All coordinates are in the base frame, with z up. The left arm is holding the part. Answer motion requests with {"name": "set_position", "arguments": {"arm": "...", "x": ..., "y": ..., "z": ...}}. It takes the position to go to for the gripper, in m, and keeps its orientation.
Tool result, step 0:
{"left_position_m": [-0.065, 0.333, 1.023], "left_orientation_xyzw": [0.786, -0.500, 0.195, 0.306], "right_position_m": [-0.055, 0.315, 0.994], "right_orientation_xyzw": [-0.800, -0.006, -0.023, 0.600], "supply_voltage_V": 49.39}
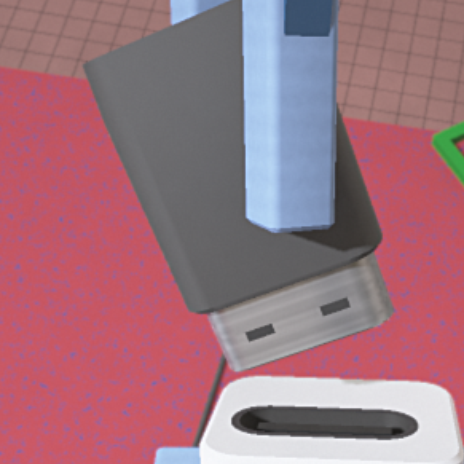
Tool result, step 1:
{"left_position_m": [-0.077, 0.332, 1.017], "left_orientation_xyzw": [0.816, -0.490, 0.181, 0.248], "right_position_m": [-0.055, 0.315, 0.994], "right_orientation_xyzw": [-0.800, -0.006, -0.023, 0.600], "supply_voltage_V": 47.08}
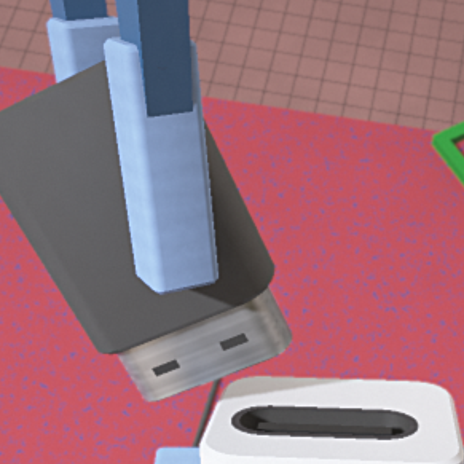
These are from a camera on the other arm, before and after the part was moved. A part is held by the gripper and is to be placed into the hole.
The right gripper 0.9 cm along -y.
{"name": "set_position", "arguments": {"arm": "right", "x": -0.055, "y": 0.306, "z": 0.994}}
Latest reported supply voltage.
47.08 V
